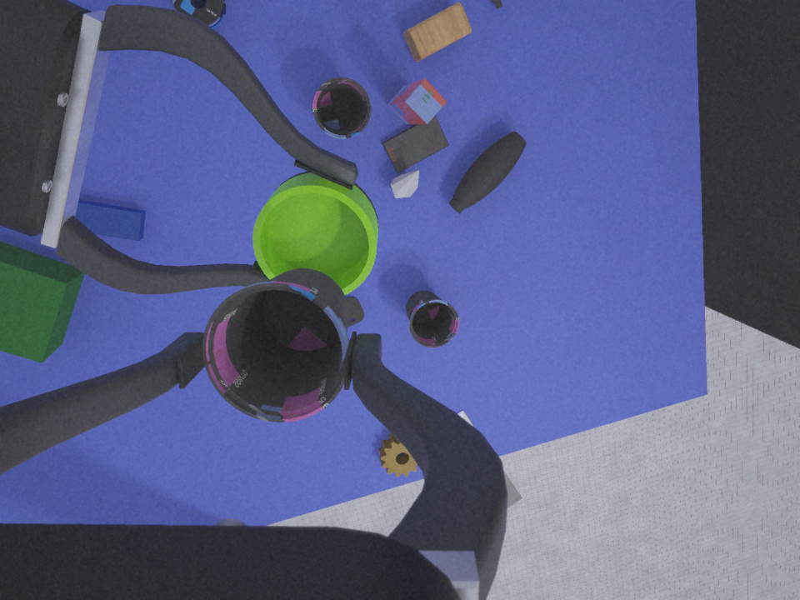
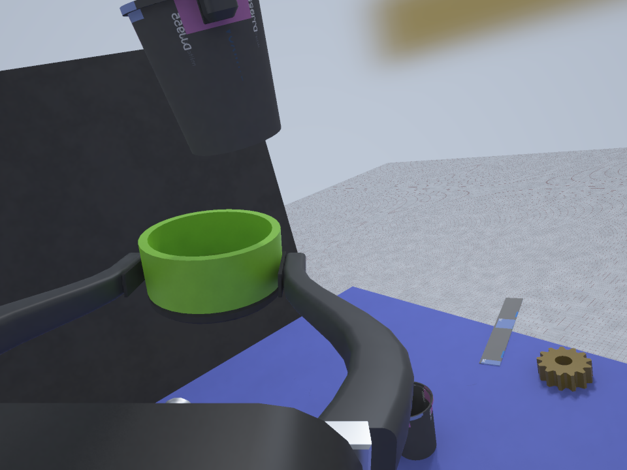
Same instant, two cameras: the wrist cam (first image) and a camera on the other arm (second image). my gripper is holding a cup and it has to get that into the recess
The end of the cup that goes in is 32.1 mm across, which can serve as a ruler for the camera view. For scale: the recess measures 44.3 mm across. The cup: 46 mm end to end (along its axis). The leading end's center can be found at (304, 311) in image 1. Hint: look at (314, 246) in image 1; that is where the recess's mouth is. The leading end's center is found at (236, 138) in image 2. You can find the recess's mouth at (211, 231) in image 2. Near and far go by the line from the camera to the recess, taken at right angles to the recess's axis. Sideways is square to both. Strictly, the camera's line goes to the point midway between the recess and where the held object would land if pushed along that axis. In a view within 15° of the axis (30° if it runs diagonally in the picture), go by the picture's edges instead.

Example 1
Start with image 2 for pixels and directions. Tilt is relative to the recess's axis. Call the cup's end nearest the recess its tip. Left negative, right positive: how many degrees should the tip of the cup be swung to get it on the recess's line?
-12.3°
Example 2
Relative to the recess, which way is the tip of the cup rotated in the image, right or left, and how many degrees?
Right, 12.3 degrees
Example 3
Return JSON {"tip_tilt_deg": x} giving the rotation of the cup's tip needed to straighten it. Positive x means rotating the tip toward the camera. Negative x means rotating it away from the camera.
{"tip_tilt_deg": 3.6}
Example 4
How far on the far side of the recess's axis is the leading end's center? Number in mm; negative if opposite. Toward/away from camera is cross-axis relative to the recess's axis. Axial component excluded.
2.9
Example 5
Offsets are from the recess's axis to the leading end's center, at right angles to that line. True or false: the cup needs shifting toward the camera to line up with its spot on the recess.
True
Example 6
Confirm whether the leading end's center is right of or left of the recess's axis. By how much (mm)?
Right, 12.2 mm
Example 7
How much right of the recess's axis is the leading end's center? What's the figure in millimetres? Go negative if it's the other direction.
12.2
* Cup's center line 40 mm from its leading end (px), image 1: (280, 348)
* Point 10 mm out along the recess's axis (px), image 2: (208, 205)
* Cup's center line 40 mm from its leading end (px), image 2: (197, 12)
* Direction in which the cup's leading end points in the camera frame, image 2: [0.22, 0.86, 0.46]
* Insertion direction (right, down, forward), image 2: [0.03, 0.93, 0.37]
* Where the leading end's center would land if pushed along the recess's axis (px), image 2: (244, 225)
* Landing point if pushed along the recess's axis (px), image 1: (316, 274)
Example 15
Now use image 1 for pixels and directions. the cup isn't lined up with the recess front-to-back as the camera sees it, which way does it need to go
forward, toward the camera
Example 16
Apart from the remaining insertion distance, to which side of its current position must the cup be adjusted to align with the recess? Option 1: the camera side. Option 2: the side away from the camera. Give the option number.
1
